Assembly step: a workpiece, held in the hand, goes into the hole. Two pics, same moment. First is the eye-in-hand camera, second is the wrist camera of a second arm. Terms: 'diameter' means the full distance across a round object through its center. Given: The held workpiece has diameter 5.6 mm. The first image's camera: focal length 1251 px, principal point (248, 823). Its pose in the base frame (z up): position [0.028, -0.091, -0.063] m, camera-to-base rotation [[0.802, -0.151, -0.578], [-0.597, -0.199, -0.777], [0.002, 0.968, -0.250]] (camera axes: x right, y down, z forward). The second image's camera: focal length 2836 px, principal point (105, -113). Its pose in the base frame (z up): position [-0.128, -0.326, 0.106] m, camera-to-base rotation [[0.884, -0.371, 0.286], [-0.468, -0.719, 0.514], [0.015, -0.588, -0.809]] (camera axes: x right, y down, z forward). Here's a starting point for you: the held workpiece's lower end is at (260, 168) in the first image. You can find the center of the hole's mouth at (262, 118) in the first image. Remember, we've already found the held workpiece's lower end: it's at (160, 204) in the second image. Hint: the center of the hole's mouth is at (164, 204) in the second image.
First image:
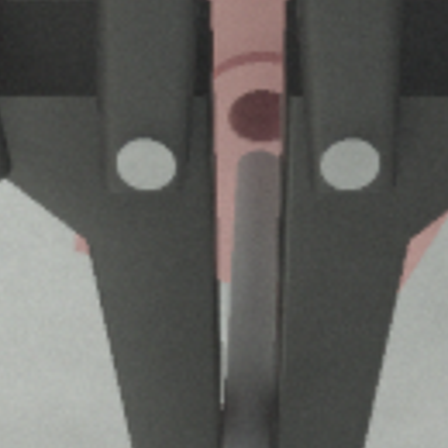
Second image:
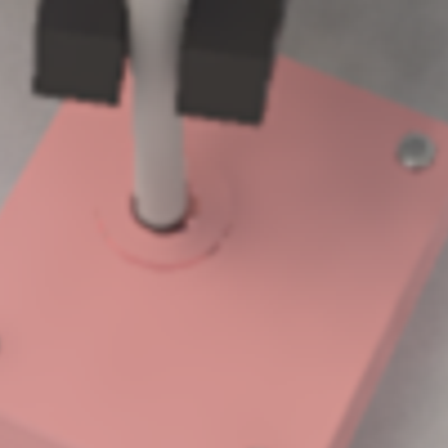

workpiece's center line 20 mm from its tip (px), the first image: (252, 314)
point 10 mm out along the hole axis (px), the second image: (167, 159)
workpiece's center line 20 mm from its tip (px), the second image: (158, 108)
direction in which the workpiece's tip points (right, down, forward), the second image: [0.03, 0.60, 0.80]
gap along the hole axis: 0.005 m
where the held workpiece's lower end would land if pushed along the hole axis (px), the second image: (159, 224)
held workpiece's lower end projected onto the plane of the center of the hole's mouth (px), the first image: (259, 136)

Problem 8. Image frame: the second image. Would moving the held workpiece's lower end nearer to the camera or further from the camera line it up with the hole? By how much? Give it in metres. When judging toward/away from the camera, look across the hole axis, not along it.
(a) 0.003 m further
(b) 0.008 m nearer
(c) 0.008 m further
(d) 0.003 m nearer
a

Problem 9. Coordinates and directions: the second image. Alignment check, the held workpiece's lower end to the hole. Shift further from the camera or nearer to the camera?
further

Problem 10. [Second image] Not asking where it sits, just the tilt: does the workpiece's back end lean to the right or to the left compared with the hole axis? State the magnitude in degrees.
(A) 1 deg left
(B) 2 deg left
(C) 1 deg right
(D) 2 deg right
B

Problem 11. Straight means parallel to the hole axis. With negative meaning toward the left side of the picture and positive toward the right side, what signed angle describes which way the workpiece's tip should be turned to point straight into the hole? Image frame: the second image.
-2°
